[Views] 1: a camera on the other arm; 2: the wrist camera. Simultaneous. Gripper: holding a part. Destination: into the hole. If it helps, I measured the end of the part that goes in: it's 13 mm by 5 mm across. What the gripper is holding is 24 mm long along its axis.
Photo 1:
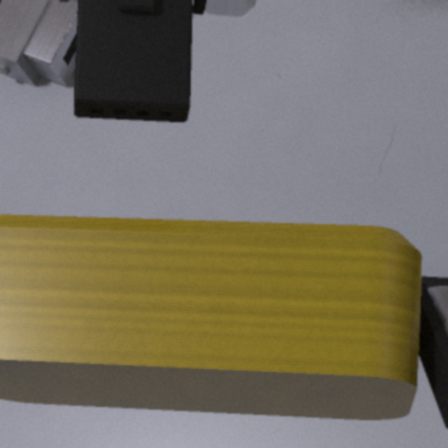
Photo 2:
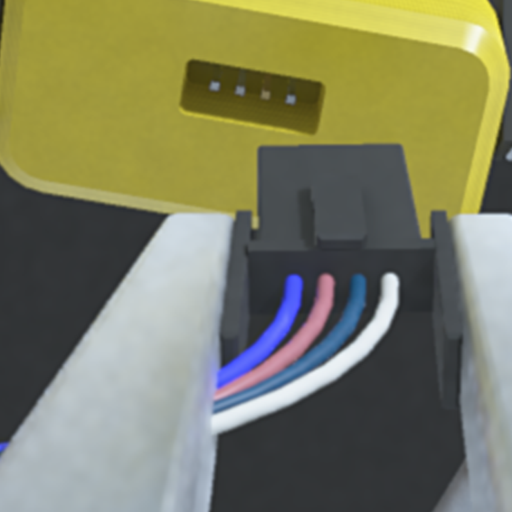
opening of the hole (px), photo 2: [252, 97]
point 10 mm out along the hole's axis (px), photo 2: [247, 133]
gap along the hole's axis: 15.2 mm
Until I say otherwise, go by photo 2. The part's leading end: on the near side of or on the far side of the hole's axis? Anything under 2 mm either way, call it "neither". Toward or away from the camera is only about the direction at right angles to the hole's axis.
neither
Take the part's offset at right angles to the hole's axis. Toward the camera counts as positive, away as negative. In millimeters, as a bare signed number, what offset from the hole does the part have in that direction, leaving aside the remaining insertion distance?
-0.8
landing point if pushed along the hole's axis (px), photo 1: [120, 242]
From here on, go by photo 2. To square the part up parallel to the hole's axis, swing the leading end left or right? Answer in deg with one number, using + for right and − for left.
2.6
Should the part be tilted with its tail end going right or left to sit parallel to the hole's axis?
left
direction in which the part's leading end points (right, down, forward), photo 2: [-0.04, -0.46, 0.89]
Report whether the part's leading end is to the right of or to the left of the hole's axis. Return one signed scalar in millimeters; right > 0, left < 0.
7.7
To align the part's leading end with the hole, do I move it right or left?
left
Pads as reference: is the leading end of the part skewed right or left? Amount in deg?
2.5° left
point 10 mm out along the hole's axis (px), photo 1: [196, 158]
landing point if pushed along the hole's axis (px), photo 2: [331, 112]
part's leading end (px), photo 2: [330, 169]
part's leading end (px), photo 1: [131, 112]
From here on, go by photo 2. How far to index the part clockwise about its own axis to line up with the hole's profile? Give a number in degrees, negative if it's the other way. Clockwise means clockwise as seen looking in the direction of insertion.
10.5
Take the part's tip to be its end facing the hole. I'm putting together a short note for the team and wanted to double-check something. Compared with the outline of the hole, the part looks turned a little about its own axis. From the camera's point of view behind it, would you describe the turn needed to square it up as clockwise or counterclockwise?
Clockwise
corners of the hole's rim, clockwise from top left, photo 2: [186, 57], [327, 82], [316, 137], [177, 113]
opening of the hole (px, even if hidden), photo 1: [190, 244]
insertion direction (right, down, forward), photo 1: [-0.07, 0.98, -0.19]
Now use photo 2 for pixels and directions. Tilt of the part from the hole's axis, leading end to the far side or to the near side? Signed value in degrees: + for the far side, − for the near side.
-0.2
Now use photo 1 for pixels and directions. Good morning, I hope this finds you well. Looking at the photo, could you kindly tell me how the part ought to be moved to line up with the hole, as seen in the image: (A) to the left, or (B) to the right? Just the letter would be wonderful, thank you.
B
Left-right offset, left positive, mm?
7.6 mm
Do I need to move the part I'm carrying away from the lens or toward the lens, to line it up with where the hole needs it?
I need to move it toward the lens.
